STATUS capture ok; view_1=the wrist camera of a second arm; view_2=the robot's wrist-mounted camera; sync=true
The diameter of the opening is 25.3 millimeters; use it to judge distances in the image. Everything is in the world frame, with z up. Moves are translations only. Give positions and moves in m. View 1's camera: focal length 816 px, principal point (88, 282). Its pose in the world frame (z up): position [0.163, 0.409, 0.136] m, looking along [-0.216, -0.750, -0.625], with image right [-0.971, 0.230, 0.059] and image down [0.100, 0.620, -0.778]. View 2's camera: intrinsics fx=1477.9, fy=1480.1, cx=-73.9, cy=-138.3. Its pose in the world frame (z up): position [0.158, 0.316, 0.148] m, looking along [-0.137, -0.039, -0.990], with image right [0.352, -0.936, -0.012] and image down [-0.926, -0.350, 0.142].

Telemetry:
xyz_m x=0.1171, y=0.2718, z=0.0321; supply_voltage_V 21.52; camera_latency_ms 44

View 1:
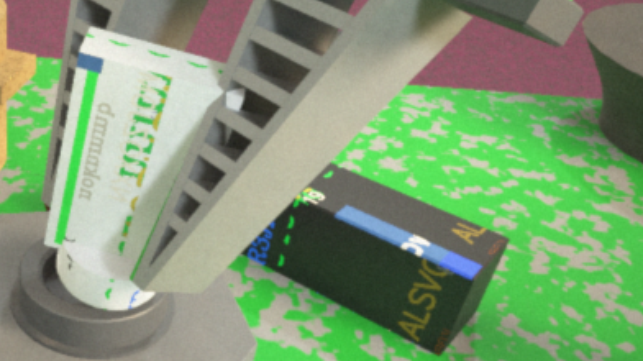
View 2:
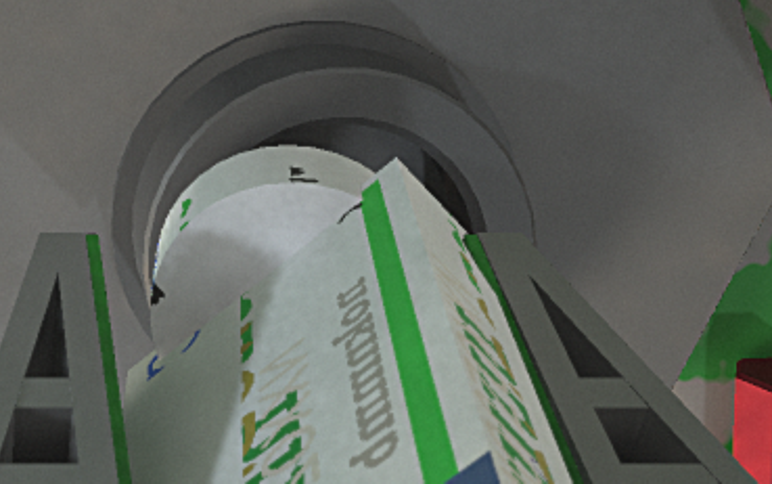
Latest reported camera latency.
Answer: 44 ms
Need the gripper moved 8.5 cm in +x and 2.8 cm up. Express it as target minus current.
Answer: x=0.0850, y=0.0000, z=0.0280
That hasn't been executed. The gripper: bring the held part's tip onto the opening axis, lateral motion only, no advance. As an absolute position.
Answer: x=0.1186, y=0.2668, z=0.0321
